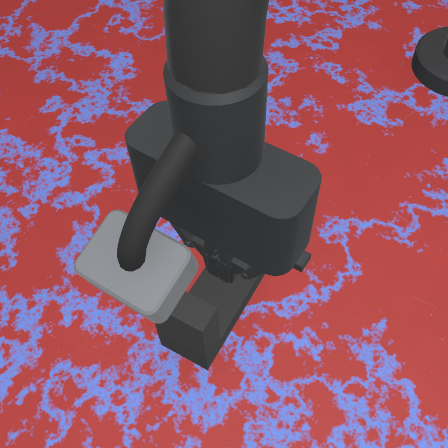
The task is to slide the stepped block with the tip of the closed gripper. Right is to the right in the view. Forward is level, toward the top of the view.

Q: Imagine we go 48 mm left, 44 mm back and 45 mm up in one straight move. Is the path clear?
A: No.
